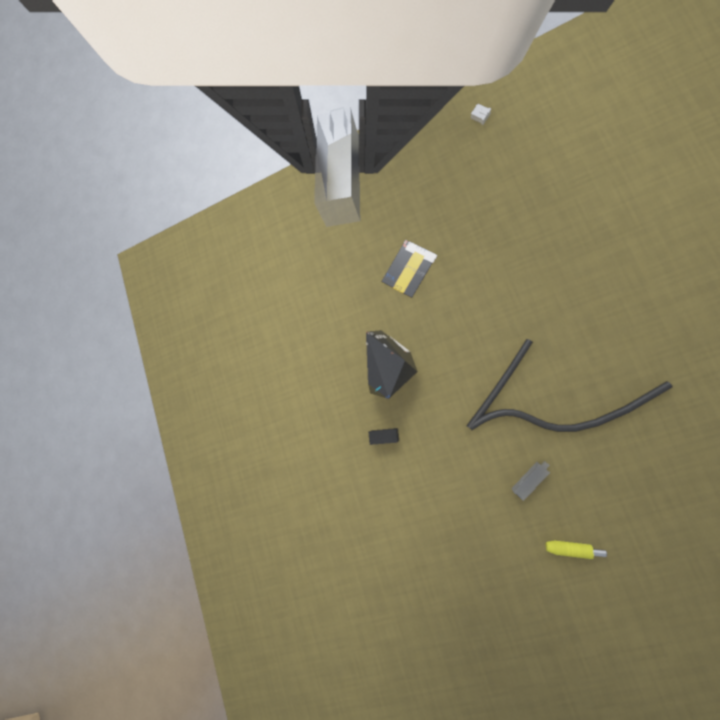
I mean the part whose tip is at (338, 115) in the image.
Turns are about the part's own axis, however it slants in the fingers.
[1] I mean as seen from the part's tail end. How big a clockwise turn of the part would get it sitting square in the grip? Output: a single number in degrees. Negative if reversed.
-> +13.7
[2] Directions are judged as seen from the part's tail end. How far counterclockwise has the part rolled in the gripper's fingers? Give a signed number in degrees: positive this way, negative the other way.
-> +13.7
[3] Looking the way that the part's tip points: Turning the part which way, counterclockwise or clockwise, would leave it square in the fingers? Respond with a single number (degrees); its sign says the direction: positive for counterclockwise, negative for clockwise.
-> -13.7
